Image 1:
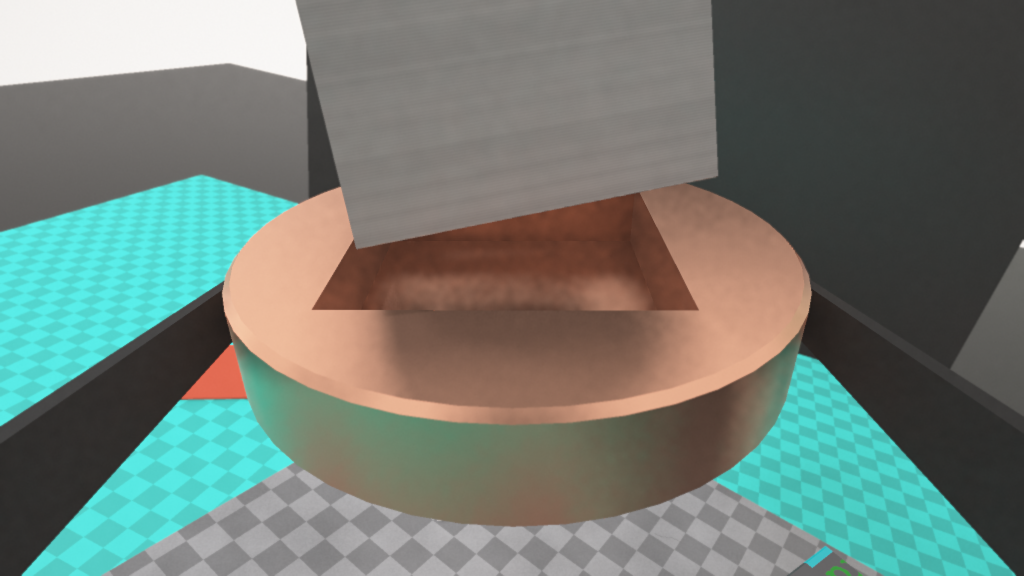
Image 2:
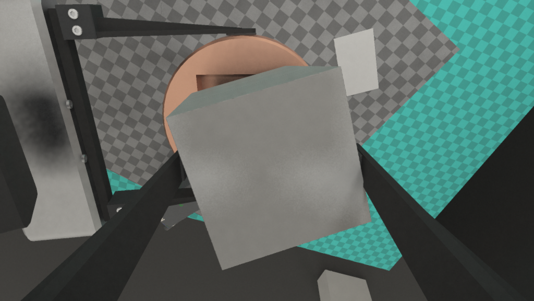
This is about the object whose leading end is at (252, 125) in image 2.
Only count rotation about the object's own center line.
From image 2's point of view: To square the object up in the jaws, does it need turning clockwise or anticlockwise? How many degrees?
Clockwise, 15 degrees
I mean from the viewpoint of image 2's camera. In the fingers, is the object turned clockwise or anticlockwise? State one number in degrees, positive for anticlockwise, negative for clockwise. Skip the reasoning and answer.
15
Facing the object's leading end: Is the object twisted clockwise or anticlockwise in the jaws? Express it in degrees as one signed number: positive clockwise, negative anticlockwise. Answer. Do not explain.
15
